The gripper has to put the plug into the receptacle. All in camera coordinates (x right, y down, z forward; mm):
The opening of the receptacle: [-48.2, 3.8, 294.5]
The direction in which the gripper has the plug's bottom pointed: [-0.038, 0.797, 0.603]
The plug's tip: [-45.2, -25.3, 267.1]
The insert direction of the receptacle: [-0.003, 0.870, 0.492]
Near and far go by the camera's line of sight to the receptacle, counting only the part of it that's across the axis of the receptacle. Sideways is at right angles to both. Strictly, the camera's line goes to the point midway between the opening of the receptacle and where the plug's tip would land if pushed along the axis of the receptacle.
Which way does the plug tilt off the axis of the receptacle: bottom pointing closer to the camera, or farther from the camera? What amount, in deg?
farther, 8°
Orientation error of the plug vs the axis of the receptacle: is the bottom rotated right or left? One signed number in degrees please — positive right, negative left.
-1
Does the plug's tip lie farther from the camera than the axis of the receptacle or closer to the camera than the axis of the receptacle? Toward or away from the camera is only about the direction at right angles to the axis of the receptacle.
closer
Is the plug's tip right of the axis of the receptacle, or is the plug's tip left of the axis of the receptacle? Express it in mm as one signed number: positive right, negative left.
1
